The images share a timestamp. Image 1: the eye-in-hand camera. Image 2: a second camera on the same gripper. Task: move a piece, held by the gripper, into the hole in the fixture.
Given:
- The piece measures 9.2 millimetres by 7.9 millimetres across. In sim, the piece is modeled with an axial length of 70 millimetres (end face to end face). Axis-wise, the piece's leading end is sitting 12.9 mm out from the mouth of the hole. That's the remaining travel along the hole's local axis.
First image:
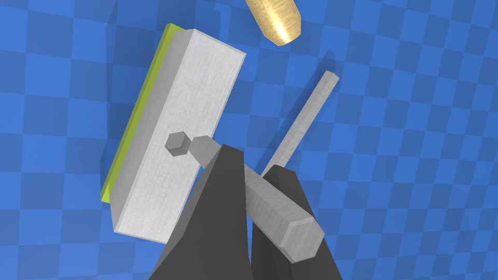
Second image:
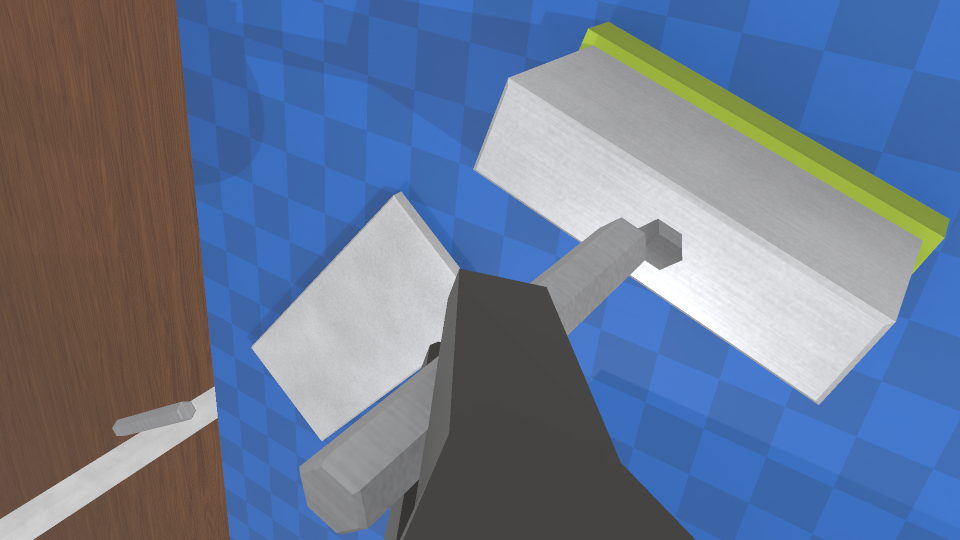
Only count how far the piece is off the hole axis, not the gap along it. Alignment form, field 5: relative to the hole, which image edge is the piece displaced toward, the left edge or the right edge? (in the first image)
Right edge

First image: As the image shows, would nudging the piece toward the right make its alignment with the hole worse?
Yes

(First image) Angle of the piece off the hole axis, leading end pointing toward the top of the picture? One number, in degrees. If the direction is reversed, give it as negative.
0

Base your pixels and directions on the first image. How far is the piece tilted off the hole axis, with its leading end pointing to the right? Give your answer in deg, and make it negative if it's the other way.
0

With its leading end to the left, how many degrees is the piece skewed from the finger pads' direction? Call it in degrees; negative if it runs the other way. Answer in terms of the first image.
+5

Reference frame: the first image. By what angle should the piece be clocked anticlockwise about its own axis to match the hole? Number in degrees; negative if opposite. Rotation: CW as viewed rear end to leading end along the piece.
+1

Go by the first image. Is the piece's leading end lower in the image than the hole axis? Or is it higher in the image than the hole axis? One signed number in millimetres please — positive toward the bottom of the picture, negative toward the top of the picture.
-1.4

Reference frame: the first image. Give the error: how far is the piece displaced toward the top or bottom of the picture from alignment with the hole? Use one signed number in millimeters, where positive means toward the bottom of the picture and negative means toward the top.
-1.4 mm
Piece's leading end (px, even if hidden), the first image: x=201, y=147
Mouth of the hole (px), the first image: x=178, y=144
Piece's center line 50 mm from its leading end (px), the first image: x=259, y=201
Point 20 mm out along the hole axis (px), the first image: x=191, y=158
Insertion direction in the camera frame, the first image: [-0.36, -0.22, 0.91]
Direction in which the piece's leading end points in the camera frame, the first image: [-0.36, -0.22, 0.91]
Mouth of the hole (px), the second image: x=658, y=244
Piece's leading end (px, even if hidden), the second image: x=623, y=242
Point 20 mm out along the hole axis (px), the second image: x=611, y=290
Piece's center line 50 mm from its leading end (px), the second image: x=448, y=396
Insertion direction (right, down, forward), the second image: [0.54, -0.38, 0.75]
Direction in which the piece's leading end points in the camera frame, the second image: [0.54, -0.38, 0.75]
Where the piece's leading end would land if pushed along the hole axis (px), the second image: x=653, y=216
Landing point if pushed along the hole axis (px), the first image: x=192, y=139
